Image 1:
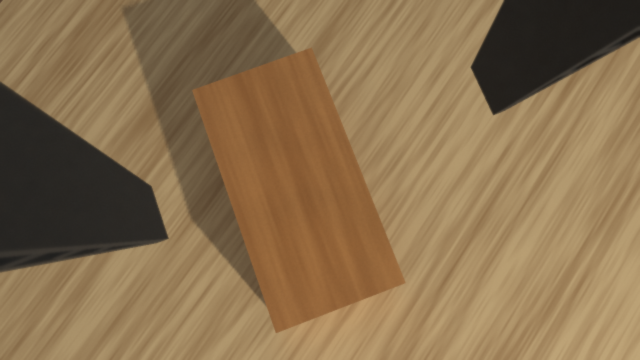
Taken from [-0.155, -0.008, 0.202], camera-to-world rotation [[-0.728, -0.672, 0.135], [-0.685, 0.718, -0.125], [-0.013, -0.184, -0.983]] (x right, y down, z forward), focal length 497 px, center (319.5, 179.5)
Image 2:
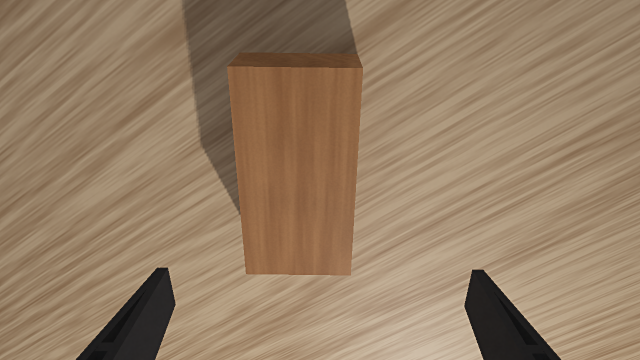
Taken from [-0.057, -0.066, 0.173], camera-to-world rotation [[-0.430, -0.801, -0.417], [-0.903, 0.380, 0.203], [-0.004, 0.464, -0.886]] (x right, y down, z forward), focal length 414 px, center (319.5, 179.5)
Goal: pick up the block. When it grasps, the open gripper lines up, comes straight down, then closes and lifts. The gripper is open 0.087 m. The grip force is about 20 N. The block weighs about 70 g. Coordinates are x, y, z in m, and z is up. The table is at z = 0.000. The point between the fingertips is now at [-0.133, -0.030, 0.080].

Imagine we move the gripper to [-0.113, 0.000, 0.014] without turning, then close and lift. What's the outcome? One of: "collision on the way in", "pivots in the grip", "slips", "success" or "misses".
collision on the way in
